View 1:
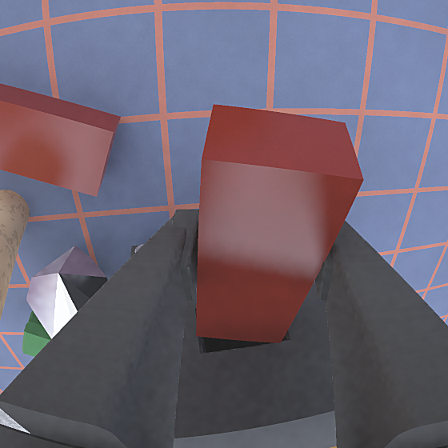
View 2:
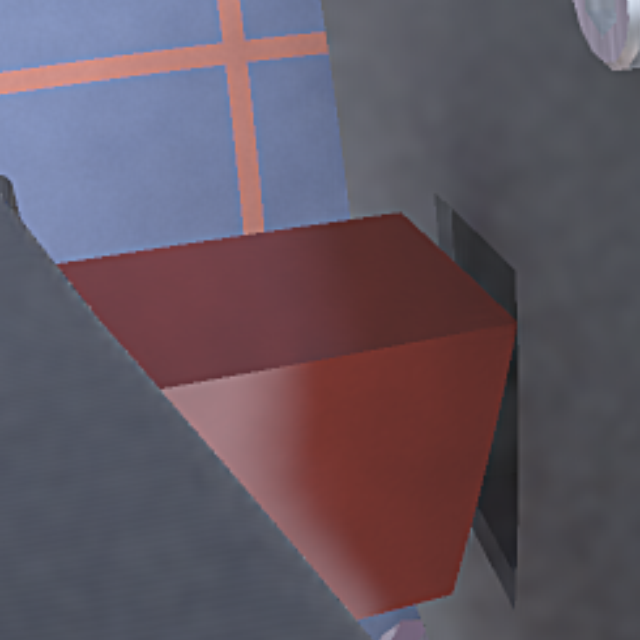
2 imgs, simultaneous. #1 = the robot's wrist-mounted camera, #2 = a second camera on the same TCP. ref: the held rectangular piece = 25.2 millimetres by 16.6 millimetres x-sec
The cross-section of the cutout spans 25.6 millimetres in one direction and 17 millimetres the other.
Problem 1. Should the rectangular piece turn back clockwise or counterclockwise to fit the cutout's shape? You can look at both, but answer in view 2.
counterclockwise

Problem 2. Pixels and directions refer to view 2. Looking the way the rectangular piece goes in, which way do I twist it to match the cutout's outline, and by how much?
Counterclockwise, 11.6°

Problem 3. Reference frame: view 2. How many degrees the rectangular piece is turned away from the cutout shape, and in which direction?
11.6° clockwise

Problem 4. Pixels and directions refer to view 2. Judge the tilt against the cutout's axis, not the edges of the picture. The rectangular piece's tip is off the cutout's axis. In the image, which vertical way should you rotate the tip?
Down

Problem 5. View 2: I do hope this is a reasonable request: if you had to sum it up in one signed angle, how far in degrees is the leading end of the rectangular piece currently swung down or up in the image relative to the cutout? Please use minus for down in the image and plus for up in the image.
+1.7°

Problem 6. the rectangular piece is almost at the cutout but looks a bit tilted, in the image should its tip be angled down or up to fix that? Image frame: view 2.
its tip should be angled down.

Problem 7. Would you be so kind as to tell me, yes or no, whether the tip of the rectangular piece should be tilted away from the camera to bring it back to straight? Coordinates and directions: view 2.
No

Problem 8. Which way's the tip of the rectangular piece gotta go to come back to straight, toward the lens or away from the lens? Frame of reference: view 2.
Toward
